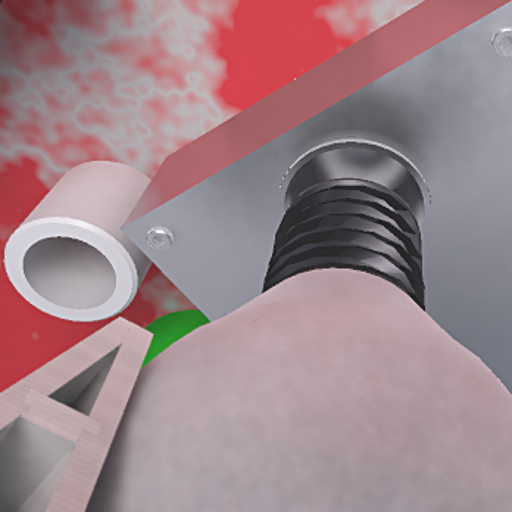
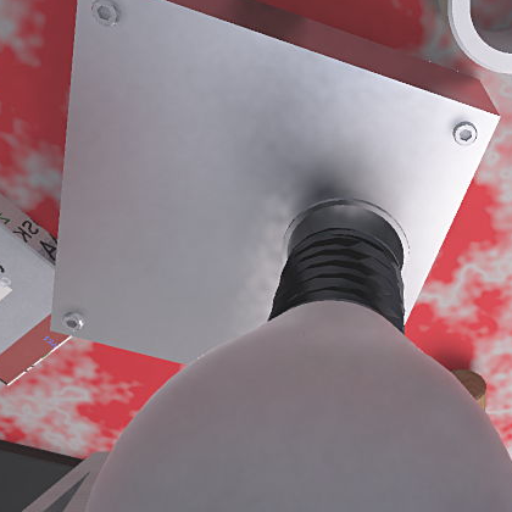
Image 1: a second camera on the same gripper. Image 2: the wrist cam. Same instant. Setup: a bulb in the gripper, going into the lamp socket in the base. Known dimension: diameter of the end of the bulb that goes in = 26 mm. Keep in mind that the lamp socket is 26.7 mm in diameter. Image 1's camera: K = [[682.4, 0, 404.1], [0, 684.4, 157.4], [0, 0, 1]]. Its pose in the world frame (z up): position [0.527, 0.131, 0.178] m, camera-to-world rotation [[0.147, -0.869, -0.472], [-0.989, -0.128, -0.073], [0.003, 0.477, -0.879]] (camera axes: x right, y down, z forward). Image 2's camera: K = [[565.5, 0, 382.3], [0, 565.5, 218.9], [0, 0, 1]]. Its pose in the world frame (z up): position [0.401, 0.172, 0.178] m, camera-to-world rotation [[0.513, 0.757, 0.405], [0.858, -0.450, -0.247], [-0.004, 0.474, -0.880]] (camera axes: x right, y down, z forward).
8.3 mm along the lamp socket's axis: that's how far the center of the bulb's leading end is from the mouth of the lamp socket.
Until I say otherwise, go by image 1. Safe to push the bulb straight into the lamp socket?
Yes. It's lined up and straight, so guide it straight in.
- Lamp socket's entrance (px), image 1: [354, 210]
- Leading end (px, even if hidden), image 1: [350, 236]
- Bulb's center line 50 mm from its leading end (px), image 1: [321, 488]
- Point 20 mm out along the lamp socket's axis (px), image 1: [346, 276]
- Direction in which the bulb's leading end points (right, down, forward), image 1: [0.00, -0.48, 0.88]
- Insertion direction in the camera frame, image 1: [0.00, -0.48, 0.88]
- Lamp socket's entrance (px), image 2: [345, 257]
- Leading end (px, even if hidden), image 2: [343, 276]
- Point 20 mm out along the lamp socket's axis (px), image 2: [339, 311]
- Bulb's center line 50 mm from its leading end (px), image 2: [319, 482]
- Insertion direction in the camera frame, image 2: [0.00, -0.47, 0.88]
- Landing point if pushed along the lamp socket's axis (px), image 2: [345, 256]
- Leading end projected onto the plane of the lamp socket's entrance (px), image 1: [353, 210]
